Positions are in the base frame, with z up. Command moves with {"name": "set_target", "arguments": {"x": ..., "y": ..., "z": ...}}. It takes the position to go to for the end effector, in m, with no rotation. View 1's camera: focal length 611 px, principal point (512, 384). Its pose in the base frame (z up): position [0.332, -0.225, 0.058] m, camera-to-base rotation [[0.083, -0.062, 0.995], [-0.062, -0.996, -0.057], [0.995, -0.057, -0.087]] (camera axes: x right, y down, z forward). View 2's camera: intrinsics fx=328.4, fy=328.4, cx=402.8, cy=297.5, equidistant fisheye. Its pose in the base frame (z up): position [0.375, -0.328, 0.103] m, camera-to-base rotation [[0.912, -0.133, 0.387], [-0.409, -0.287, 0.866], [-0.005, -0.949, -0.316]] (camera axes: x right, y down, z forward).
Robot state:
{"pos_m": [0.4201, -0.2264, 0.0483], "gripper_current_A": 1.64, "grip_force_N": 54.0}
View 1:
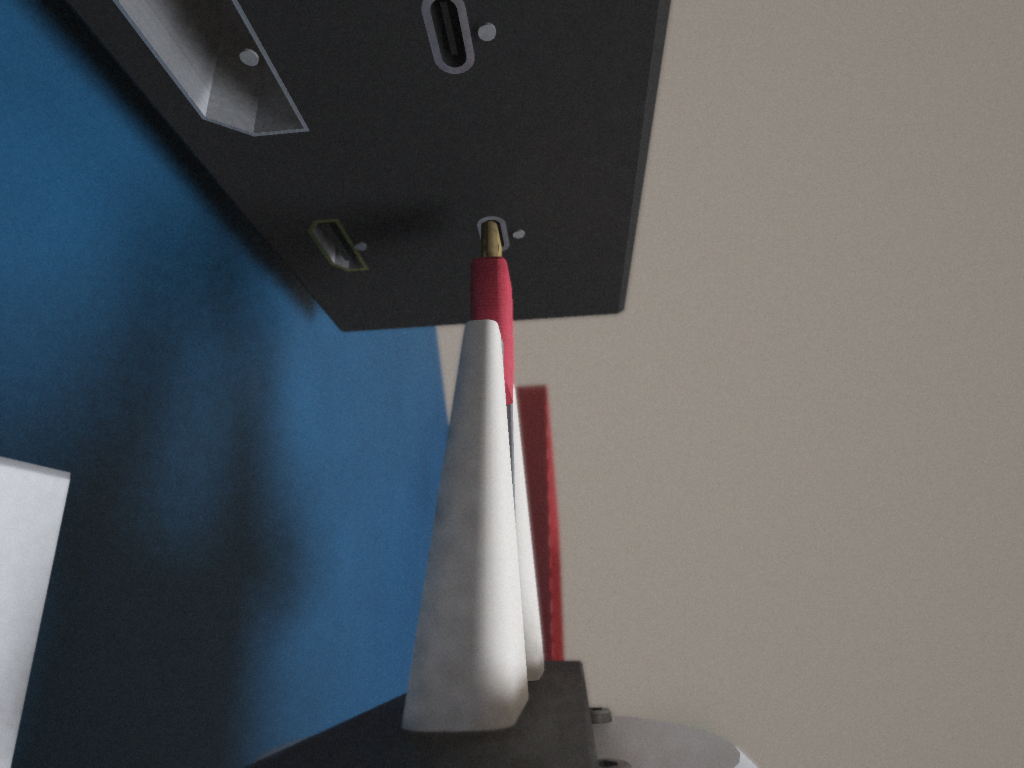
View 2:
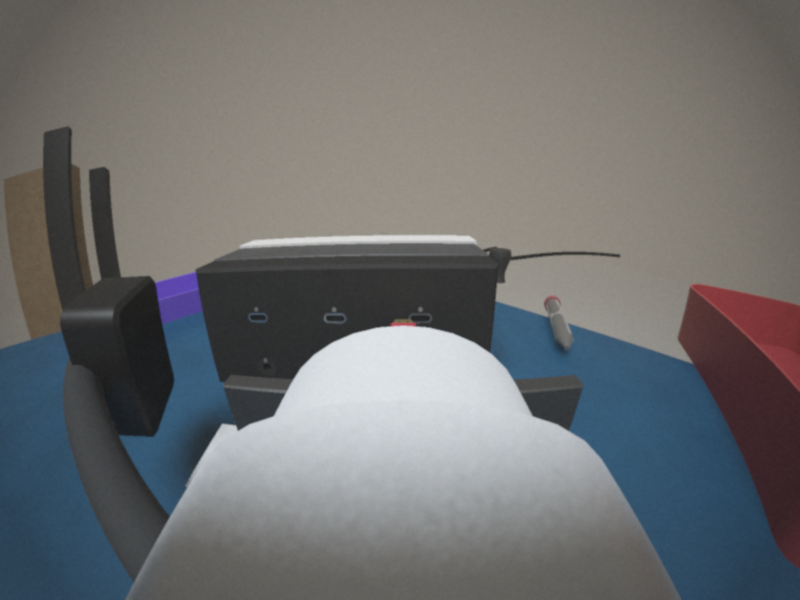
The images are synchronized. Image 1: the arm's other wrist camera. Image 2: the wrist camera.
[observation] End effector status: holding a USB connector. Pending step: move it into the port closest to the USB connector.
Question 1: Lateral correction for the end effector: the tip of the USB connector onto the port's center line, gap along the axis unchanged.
{"name": "set_target", "arguments": {"x": 0.4271, "y": -0.2295, "z": 0.0477}}
